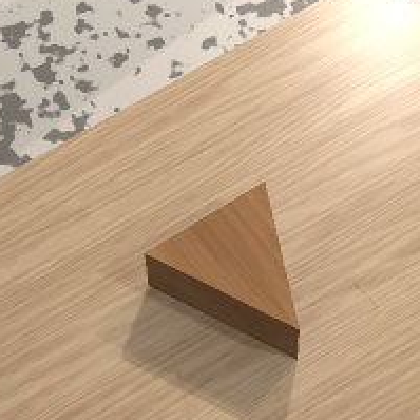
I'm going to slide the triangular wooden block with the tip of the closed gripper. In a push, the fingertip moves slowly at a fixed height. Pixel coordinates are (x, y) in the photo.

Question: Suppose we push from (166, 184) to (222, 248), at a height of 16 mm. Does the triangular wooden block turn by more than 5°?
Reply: No
